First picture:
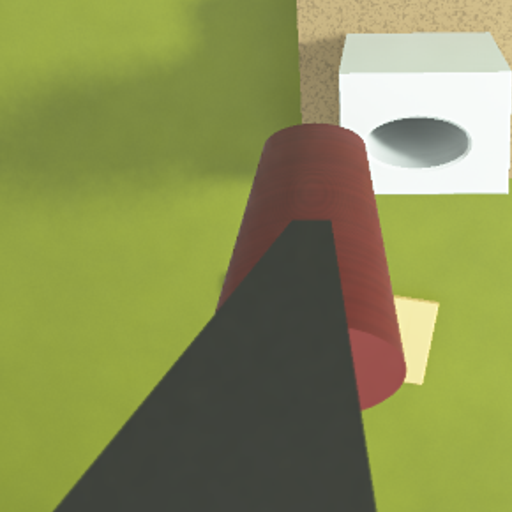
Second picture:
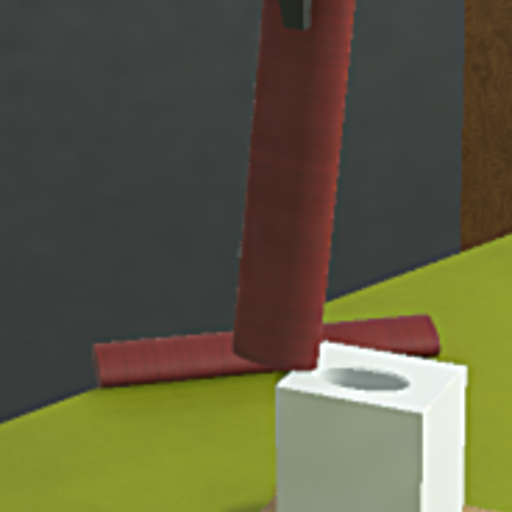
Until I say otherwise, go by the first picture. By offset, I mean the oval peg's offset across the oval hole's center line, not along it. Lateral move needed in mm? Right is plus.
24 mm
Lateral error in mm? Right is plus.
-24 mm
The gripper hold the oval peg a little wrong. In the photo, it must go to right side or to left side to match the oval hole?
Right side
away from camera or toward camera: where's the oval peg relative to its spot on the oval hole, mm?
away from camera, 2 mm
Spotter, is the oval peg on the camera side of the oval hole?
No
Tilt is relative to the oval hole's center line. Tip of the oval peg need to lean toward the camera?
Yes
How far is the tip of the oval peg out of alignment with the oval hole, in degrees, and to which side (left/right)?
3 degrees, left
